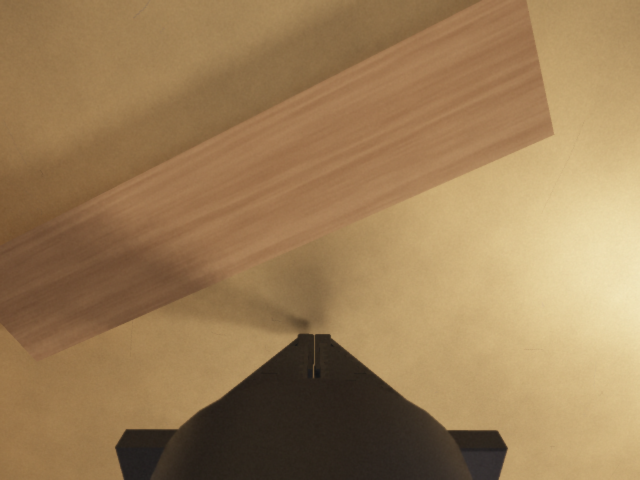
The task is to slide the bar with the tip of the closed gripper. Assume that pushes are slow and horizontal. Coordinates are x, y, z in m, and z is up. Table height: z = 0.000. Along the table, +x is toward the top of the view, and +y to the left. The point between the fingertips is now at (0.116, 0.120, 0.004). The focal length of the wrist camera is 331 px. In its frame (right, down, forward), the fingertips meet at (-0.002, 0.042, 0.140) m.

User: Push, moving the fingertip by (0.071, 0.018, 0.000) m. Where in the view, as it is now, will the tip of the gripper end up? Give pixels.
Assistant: (260, 171)

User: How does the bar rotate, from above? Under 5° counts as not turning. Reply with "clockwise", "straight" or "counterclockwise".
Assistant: counterclockwise
